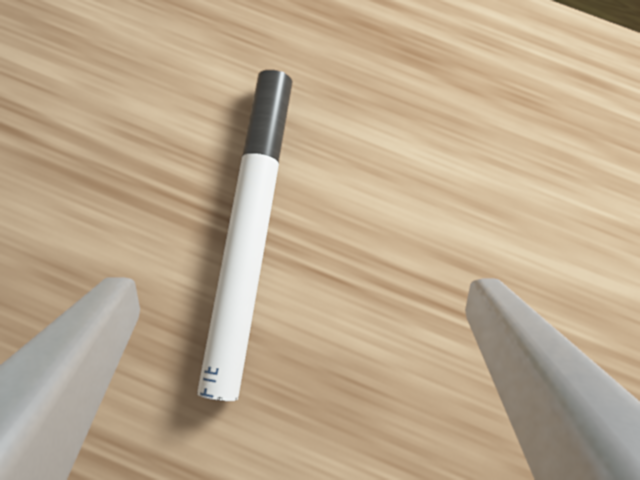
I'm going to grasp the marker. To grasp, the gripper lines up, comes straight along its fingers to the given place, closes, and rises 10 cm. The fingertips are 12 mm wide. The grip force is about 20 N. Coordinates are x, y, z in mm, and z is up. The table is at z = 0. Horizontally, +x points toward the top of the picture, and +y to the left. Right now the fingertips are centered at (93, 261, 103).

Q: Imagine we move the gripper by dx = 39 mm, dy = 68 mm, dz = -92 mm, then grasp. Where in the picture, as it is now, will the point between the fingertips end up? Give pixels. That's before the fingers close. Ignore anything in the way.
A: (142, 223)

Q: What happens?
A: A finger hits the marker on the way in.

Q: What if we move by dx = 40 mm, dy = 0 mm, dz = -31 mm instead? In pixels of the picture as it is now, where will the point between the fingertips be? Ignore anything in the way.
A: (305, 172)

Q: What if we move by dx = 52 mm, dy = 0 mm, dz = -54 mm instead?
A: (305, 162)
